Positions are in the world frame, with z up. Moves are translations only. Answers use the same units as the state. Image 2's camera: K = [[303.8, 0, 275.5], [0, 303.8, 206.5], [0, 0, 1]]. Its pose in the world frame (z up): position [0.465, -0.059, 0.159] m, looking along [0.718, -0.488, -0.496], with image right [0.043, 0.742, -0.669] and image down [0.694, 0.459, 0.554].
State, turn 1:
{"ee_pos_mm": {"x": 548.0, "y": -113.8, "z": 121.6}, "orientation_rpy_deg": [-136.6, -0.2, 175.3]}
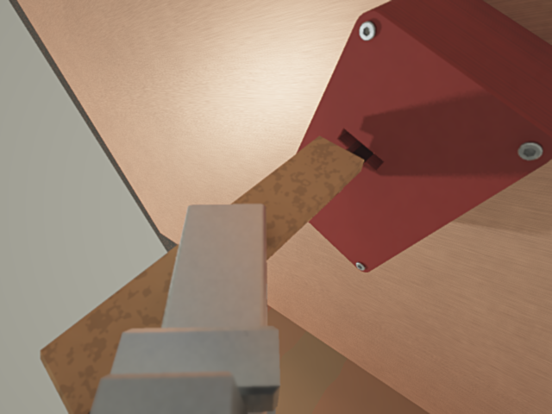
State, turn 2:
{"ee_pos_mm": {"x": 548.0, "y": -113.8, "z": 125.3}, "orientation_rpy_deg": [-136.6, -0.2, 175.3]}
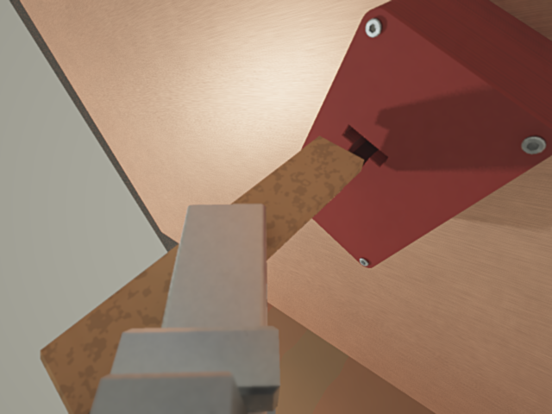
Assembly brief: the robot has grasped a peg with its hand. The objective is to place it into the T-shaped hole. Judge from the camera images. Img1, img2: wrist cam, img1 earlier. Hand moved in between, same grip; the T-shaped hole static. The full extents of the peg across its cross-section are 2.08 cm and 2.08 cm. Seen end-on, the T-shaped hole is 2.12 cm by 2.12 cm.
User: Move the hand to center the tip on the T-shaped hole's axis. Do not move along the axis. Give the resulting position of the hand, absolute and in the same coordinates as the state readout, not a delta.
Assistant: {"x": 551.6, "y": -113.4, "z": 125.3}

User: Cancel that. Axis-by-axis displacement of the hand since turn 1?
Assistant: {"x": 0.0, "y": 0.0, "z": 3.7}

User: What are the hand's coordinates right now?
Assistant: {"x": 548.0, "y": -113.8, "z": 125.3}

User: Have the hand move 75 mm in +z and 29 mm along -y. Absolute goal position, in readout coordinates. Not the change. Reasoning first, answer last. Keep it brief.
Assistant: Now at {"x": 548.0, "y": -113.8, "z": 125.3}
Move by {"x": 0.0, "y": -29.0, "z": 75.0}
x: 548.0 + 0.0 = 548.0
y: -113.8 - 29.0 = -142.8
z: 125.3 + 75.0 = 200.3
Answer: {"x": 548.0, "y": -142.8, "z": 200.3}
